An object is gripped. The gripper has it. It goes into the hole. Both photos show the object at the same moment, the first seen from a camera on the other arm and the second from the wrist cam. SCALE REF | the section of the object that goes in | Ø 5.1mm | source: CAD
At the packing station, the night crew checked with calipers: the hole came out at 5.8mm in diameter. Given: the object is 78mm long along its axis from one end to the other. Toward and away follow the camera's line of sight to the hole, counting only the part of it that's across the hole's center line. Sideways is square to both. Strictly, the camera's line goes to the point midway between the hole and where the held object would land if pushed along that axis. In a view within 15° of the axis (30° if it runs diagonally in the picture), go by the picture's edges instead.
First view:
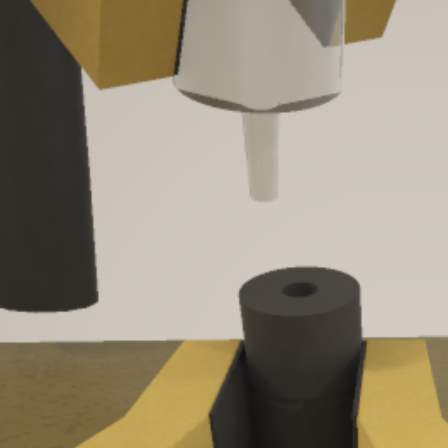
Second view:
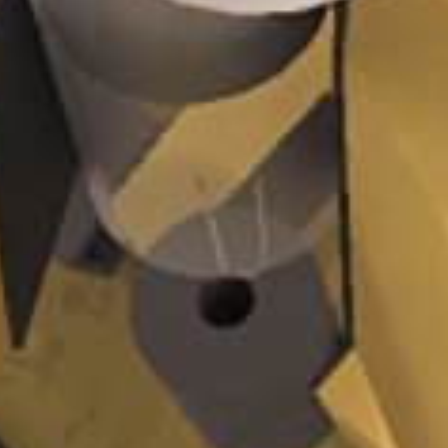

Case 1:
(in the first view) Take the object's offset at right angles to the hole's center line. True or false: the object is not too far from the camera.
True

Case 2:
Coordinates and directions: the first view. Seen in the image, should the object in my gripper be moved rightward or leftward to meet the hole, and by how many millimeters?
Rightward, 4.1 mm

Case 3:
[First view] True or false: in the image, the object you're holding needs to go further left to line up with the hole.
False

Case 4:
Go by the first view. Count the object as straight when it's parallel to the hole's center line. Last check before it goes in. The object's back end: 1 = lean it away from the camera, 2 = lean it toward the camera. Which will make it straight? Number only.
1

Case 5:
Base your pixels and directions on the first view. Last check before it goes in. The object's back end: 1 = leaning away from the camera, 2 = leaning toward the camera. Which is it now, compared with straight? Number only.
2

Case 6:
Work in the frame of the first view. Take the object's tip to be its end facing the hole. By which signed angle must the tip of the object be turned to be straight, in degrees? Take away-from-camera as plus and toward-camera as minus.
-10.4°

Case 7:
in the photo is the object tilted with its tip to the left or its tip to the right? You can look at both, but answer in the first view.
left
